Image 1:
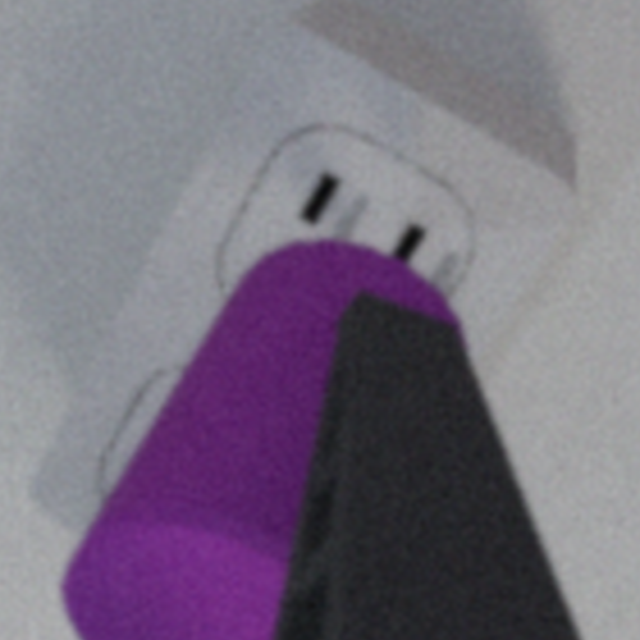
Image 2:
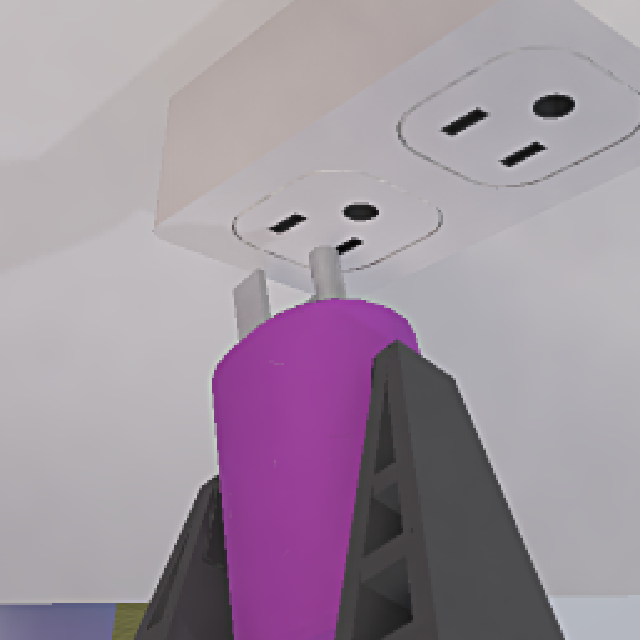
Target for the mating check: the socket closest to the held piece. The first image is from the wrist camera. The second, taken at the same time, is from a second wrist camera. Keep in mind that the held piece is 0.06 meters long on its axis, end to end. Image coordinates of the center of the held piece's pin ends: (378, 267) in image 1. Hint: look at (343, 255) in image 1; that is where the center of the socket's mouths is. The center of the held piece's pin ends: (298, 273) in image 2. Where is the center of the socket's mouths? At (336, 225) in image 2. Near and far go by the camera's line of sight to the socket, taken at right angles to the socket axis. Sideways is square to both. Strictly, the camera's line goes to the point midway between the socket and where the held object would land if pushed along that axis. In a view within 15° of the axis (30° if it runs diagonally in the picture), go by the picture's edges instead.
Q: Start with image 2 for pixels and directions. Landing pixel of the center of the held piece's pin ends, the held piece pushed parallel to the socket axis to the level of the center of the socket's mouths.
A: (300, 227)
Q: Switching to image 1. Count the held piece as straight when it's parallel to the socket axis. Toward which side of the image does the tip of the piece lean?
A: Right
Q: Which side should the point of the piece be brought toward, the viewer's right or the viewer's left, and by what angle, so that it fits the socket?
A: The viewer's left, 2°
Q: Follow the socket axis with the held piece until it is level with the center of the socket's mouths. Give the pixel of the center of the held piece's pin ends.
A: (388, 244)
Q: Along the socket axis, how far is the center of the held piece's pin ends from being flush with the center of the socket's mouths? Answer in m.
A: 0.0085 m
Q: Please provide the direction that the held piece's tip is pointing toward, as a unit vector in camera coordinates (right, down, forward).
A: [0.24, -0.44, 0.86]
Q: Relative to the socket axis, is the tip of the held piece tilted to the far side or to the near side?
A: Near side
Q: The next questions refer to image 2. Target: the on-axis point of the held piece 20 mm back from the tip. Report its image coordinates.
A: (317, 378)
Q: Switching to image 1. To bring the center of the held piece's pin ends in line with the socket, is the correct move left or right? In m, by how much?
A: 0.0046 m left
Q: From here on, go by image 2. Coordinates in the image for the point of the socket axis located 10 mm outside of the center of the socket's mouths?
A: (336, 280)
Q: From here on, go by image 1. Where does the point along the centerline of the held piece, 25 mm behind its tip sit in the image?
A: (317, 396)
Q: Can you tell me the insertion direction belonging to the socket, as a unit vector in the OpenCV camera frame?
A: [0.12, -0.22, 0.97]
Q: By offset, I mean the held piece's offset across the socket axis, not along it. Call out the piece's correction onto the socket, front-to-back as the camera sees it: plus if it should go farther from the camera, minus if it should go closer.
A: +4.0 mm
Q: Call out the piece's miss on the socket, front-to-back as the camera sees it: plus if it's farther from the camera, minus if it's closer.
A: -4.0 mm
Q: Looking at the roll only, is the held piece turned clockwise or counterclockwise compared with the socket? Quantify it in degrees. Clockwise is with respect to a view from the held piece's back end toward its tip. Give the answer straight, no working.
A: 3 deg clockwise
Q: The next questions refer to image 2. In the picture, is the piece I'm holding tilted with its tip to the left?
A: Yes
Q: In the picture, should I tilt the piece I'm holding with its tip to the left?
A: No
